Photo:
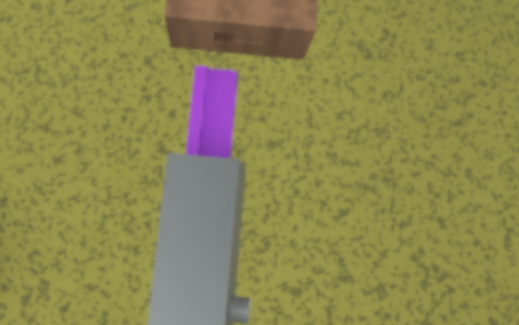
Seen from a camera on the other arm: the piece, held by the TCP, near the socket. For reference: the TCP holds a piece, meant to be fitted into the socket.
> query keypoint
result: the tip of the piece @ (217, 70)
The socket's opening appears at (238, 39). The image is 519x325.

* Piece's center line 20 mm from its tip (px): (199, 247)
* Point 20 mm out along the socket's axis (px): (222, 212)
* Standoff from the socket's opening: 4 mm
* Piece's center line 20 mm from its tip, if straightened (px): (199, 247)
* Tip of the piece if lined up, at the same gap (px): (235, 72)
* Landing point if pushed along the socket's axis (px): (220, 38)

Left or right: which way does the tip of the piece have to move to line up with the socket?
Right
